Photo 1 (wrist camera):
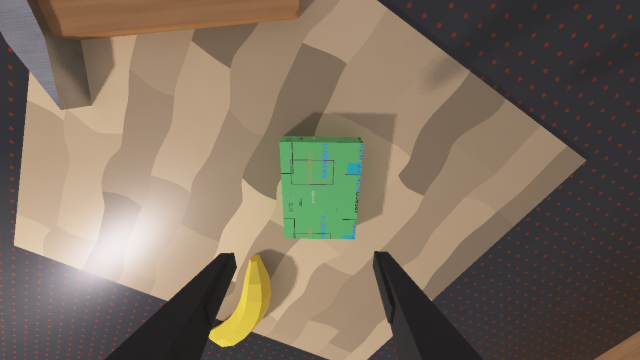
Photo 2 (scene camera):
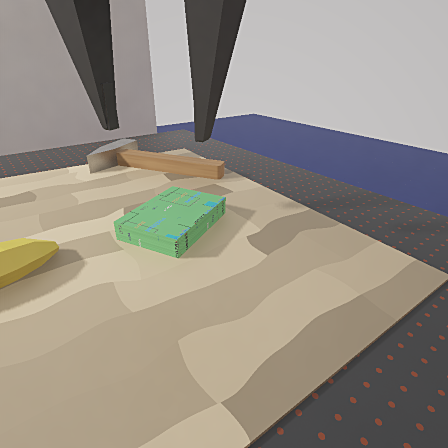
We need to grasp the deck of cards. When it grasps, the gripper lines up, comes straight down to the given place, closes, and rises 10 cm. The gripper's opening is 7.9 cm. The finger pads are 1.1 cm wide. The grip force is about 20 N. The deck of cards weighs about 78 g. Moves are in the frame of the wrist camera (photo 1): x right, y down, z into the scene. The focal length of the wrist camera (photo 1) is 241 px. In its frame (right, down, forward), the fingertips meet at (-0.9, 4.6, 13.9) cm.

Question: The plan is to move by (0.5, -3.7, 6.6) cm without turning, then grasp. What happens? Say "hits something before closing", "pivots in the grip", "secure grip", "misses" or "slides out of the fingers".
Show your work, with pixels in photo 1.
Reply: Open fingertips: (268, 190) and (361, 189)
Their height above the table: 0.9 cm
Way in: clear.
The fingers overlap it by 0.8 cm from their tips.
Width at the pads: 6.2 cm
Once gripped, the pads press on it head-on.
Weight: about 78 g
Center of mass: (320, 190), 0.1 cm horizontally from the middle of where it's gripped
The pads can hold that.
Answer: secure grip

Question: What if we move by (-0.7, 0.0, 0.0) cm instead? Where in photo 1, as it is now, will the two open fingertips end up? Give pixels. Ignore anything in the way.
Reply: (224, 259) and (361, 258)

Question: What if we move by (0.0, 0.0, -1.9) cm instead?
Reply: (222, 272) and (381, 270)

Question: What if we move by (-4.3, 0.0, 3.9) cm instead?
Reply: (196, 242) and (303, 241)

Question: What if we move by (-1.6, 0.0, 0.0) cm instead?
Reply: (207, 259) and (344, 258)

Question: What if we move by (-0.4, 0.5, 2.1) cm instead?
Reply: (241, 256) and (360, 255)

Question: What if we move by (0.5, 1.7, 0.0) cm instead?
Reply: (243, 289) and (381, 288)

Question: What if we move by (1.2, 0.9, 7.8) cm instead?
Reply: (279, 241) and (367, 240)
